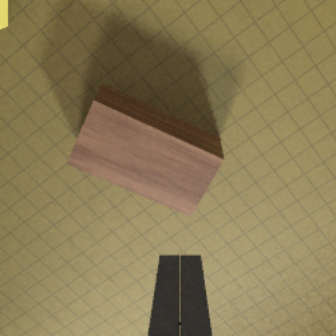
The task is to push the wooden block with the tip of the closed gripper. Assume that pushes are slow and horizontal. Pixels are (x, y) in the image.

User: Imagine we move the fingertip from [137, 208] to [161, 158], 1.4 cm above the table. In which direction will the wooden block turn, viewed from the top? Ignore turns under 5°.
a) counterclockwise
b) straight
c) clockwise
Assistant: a

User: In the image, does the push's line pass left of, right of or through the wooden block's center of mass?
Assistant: Right of it

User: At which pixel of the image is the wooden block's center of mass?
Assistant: [146, 150]
